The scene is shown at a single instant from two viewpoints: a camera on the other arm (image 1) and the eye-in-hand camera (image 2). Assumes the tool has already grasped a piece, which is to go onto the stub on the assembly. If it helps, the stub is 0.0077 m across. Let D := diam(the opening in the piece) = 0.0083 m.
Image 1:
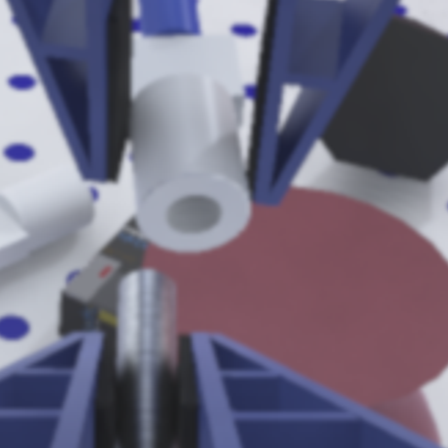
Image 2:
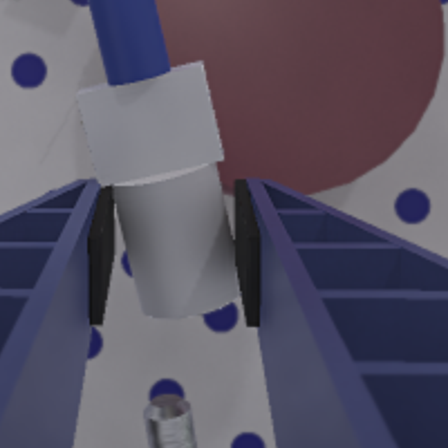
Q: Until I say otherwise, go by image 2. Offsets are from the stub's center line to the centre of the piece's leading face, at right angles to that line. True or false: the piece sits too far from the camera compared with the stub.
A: True
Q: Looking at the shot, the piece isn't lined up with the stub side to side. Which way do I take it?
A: Left
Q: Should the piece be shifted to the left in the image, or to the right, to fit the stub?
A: It should be shifted to the left.
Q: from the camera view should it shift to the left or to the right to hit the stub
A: to the left
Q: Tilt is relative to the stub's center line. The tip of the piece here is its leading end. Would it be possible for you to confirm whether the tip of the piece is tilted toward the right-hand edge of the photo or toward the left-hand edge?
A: It is tilted toward the right-hand edge.
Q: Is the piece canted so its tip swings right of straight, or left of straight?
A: Right
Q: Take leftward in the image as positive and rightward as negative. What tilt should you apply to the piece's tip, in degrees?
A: 4°
